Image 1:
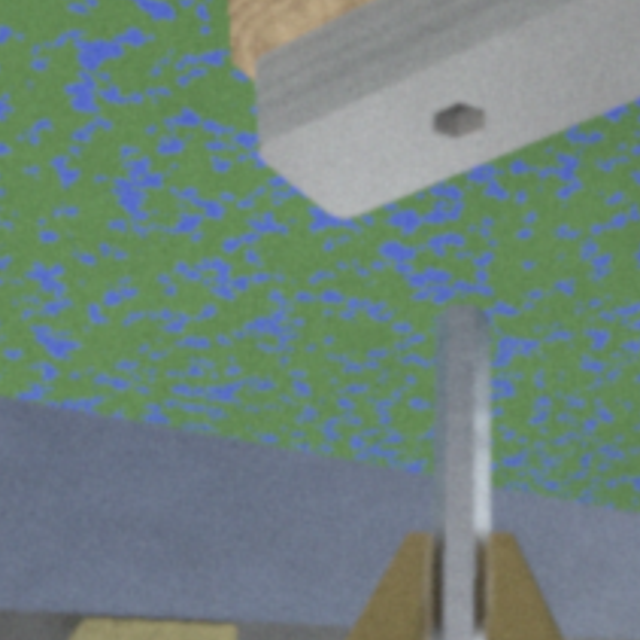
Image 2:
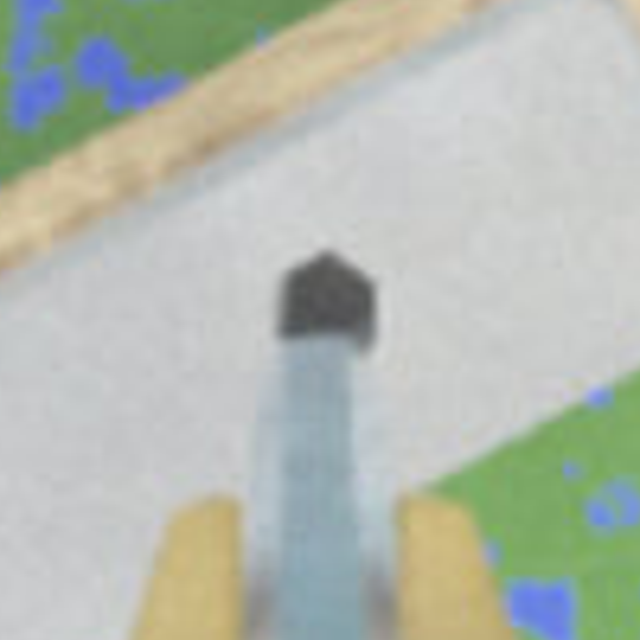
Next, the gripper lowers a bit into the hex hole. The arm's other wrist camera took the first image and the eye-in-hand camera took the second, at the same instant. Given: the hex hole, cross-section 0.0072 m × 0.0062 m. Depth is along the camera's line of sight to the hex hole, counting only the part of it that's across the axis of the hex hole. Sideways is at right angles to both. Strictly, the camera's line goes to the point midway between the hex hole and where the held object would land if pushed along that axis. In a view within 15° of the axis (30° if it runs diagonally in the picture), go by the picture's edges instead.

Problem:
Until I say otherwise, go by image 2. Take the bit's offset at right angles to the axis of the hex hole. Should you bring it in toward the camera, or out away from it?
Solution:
Out away from it

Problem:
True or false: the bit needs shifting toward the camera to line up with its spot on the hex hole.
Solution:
False

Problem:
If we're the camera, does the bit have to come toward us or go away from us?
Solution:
away from us

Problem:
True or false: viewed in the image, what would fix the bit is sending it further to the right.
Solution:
False

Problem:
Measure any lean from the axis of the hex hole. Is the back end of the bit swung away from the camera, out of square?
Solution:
No

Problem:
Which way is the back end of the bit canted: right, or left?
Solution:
It's canted right.

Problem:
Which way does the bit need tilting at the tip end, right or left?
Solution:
Right

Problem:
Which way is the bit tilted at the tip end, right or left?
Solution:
Left
